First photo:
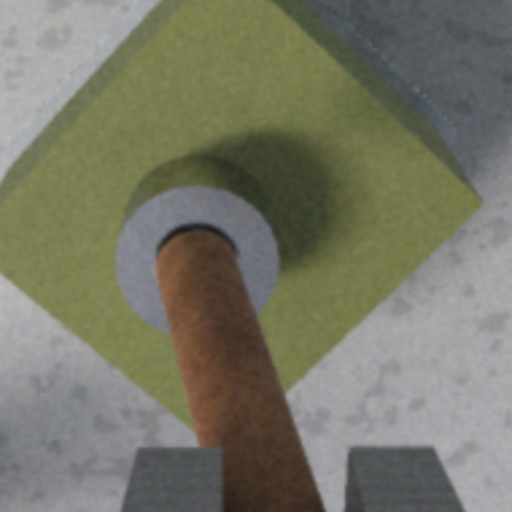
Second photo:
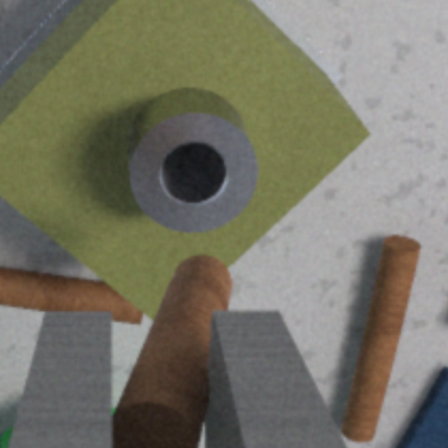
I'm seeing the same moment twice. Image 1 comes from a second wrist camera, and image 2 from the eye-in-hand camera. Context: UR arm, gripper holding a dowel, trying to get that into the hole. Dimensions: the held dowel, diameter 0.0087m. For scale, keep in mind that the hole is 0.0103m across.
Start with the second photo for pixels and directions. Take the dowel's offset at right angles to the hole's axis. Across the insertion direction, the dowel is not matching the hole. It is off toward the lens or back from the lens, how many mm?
Back from the lens, 8 mm.

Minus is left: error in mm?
-2 mm

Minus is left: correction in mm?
2 mm

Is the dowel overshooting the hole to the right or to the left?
left

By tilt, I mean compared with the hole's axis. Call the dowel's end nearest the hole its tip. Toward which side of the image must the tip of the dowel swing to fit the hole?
Left

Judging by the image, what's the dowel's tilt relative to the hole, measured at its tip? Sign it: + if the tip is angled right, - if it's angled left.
8°

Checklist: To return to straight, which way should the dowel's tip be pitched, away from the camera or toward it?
The tip should be pitched 13° toward the camera.
